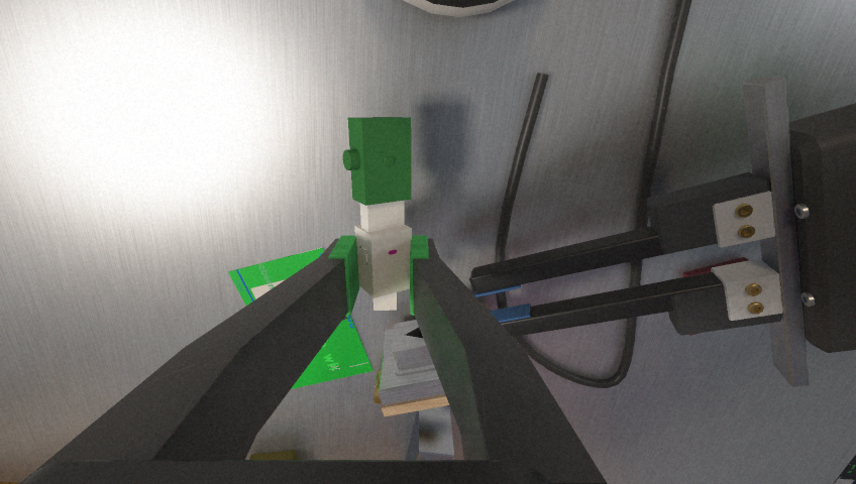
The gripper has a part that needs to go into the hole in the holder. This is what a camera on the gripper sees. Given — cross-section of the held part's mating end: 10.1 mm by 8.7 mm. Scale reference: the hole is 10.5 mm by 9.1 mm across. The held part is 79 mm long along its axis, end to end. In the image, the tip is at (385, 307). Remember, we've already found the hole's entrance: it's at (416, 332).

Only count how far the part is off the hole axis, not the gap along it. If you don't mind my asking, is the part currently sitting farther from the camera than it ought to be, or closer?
closer

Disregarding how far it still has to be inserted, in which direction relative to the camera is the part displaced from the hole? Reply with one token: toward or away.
toward

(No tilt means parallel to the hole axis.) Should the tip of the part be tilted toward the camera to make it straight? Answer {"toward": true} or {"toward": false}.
{"toward": false}

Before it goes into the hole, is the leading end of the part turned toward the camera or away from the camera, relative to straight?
toward

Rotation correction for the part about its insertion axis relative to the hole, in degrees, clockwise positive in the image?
+32

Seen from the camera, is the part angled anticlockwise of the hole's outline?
Yes
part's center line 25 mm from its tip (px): (383, 254)
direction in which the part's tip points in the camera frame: [0.00, 0.94, 0.34]
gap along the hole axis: 19.2 mm
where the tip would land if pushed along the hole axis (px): (396, 341)
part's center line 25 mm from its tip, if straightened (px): (369, 257)
